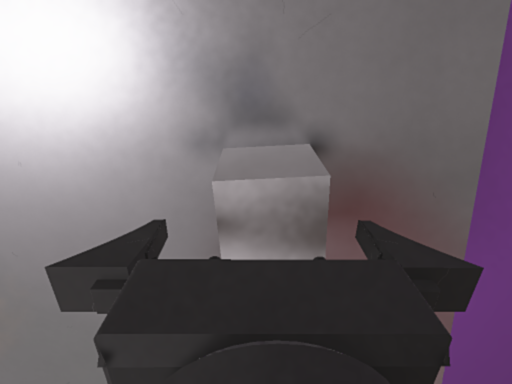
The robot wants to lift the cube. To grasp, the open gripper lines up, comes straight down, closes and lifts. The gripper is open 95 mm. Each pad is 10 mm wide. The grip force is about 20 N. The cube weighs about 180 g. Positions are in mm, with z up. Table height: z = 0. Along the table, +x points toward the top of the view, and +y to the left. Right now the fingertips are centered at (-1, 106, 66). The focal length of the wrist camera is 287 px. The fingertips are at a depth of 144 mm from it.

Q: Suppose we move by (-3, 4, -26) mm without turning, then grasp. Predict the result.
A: It's held firmly, and lifts cleanly.
